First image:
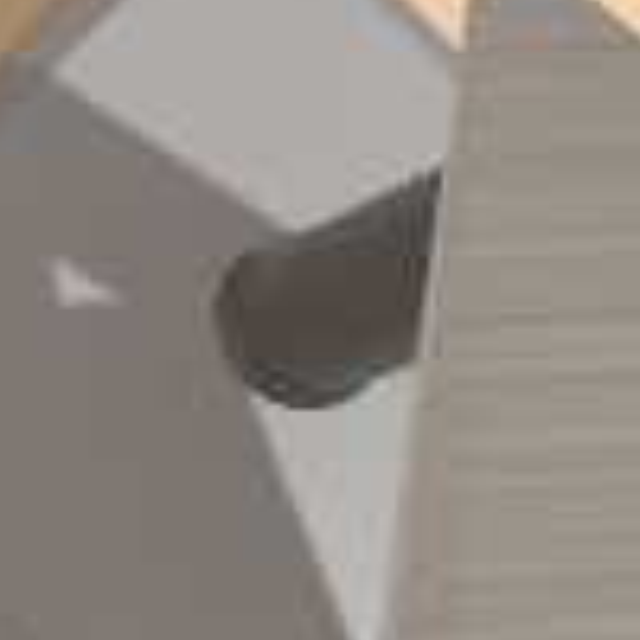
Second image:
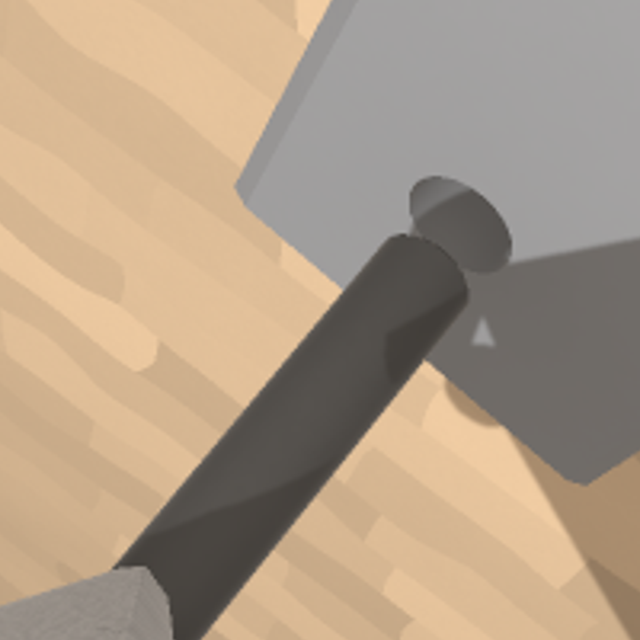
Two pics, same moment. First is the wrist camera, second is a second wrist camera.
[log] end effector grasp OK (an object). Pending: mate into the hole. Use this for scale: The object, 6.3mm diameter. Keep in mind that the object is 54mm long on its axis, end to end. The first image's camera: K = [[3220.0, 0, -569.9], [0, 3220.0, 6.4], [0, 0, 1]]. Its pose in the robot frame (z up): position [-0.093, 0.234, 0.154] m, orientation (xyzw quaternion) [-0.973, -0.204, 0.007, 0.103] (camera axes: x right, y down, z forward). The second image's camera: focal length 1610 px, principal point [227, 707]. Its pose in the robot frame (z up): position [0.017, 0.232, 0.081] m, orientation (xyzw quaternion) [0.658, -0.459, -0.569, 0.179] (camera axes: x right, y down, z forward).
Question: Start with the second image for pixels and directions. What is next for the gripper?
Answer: It's lined up and straight, so push it straight in.
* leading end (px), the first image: [322, 311]
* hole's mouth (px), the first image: [302, 320]
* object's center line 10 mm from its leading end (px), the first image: [402, 279]
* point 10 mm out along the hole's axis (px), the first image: [379, 292]
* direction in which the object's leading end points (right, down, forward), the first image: [-0.03, 0.21, 0.98]
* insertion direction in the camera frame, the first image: [-0.03, 0.20, 0.98]
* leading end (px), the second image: [428, 271]
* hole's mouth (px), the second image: [459, 226]
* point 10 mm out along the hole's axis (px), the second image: [367, 340]
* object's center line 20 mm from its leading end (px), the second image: [232, 511]
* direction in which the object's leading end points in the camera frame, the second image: [0.59, -0.76, 0.28]
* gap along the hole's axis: 3.7 mm
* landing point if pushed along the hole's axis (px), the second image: [461, 230]
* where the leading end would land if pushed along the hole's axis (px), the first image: [295, 321]
